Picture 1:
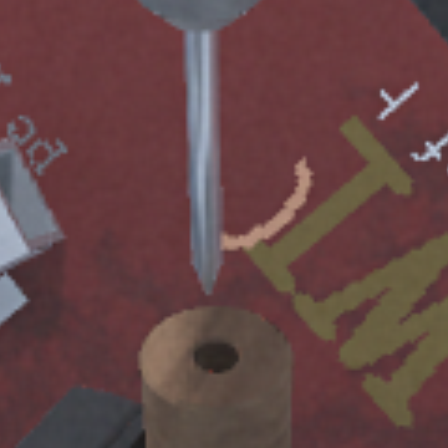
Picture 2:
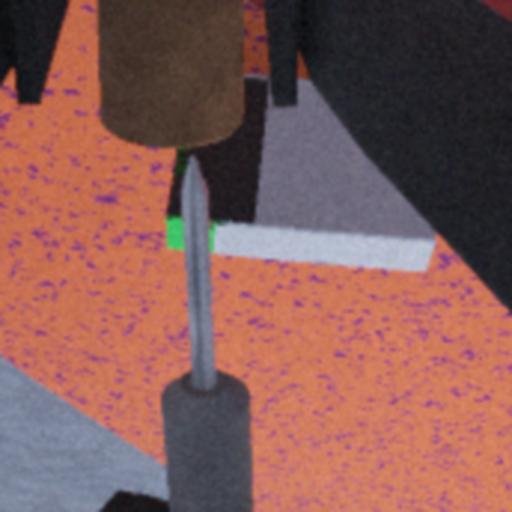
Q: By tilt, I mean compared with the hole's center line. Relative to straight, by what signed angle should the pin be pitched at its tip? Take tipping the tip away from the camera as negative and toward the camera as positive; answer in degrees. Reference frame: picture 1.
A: -4.3°

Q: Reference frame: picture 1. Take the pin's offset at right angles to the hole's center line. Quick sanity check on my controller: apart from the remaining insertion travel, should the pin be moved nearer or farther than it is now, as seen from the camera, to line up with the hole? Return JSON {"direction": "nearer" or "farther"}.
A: {"direction": "nearer"}

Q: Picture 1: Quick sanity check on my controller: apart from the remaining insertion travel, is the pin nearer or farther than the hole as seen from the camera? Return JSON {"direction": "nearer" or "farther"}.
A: {"direction": "farther"}

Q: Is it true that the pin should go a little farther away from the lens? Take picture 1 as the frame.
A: No
